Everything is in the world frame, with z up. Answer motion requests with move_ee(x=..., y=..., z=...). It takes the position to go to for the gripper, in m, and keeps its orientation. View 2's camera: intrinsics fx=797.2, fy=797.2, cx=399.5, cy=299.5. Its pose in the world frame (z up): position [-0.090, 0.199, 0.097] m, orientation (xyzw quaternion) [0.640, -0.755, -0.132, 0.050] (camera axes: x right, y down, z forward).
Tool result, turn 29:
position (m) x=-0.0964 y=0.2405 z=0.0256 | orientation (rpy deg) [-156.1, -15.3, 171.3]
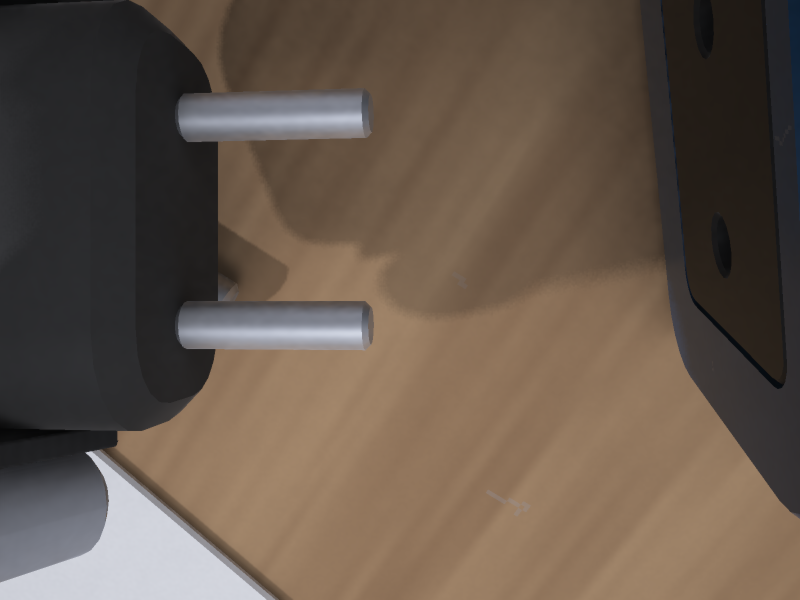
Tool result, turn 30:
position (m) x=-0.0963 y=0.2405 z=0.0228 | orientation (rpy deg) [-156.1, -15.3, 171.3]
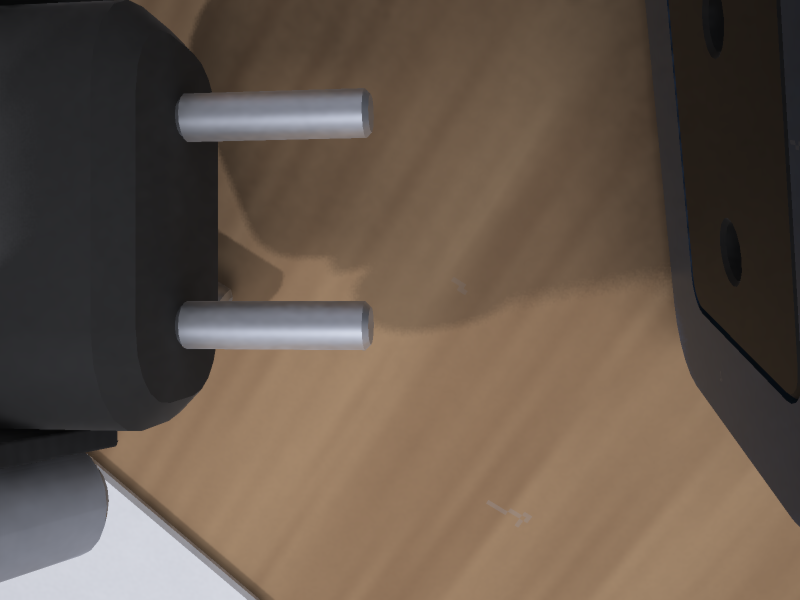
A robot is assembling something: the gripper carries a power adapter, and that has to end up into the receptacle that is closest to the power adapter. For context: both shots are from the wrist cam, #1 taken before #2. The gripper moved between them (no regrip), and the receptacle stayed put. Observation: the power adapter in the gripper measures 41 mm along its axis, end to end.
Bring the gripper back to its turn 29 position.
move_ee(x=-0.0964, y=0.2405, z=0.0256)
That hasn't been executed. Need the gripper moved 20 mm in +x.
move_ee(x=-0.0763, y=0.2405, z=0.0228)
